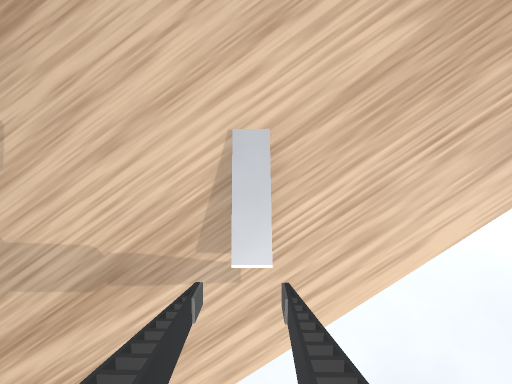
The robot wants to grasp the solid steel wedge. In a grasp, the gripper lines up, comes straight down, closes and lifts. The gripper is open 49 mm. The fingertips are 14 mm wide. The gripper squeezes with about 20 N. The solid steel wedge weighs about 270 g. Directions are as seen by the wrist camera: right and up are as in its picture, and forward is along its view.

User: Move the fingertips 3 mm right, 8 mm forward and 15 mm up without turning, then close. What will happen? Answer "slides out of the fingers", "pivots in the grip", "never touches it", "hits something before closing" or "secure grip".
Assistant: secure grip

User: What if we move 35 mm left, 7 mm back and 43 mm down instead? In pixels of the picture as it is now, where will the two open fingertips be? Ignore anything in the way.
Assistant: [141, 370] and [223, 371]

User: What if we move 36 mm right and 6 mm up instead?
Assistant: [260, 284] and [338, 284]

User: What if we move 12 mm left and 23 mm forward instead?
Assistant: [193, 279] and [260, 279]

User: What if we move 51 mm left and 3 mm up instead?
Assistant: [121, 288] and [199, 289]

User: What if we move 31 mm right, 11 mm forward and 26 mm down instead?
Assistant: [252, 324] and [325, 325]
